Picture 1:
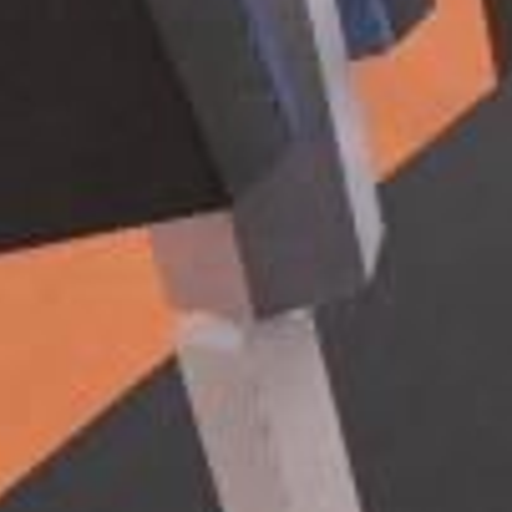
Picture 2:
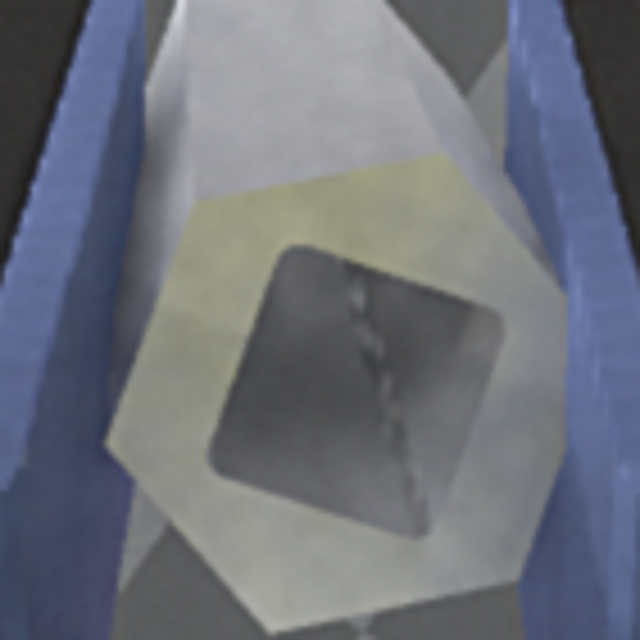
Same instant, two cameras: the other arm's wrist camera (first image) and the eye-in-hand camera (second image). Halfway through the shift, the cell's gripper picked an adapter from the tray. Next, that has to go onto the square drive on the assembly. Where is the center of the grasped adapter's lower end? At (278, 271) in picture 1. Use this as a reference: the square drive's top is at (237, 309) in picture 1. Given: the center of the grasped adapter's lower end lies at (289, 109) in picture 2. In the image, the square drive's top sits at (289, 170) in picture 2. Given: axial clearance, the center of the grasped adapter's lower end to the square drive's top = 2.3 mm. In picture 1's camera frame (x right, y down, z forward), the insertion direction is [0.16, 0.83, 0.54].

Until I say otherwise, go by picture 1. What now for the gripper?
Tilt the adapter's rear end 3° to the far side, pivoting on its leading end. Move the adapter 3 mm left and 1 mm to the far side. Then slide it straight on.
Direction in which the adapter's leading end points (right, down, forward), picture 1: [0.14, 0.80, 0.59]
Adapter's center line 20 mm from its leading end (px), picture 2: (322, 248)
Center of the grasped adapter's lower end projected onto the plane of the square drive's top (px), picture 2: (288, 95)
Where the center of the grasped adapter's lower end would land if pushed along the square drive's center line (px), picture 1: (287, 306)
